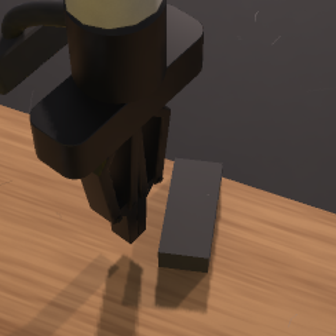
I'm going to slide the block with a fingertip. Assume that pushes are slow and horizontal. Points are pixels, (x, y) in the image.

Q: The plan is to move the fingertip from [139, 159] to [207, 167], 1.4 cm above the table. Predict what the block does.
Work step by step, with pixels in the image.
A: In the image, it goes mostly right.
The center of mass is at [191, 214].
The push's line passes above the center of mass.
Pushing right, above the center of mass, turns it clockwise.
Answer: It slides, and turns clockwise by about 35° (seen from above).
